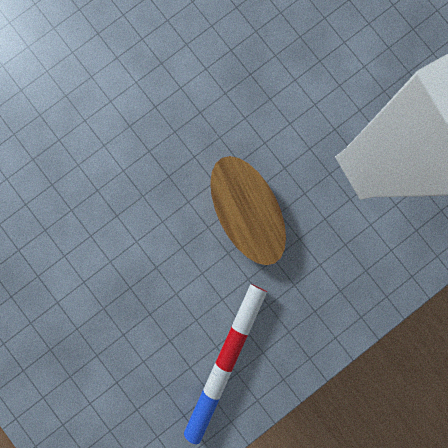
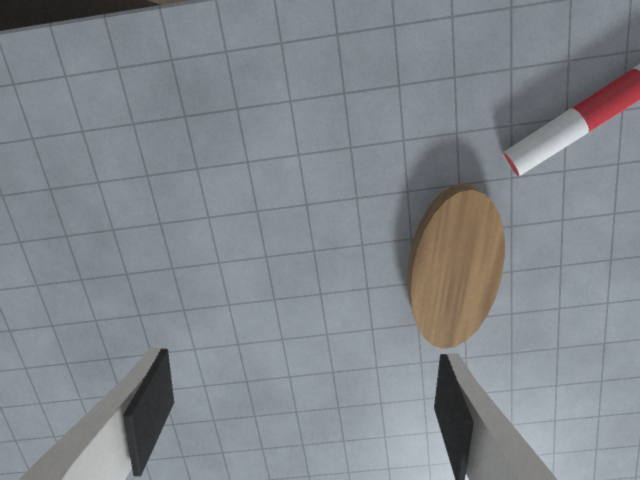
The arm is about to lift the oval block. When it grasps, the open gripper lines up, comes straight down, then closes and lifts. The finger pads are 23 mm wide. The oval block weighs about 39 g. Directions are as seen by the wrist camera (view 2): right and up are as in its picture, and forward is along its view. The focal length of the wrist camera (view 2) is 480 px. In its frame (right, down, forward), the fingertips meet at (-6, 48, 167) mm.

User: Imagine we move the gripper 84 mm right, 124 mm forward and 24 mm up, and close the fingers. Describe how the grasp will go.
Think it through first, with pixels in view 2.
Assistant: Open fingertips: (373, 278) and (525, 281)
Their height above the table: 9 mm
Way in: clear.
The fingers overlap it by 6 mm from their tips.
Width at the pads: 52 mm
Once gripped, the pads press on it head-on.
Weight: about 39 g
Center of mass: (453, 269), 6 mm horizontally from the middle of where it's gripped
The pads can hold that.
Answer: It's held firmly, and lifts cleanly.
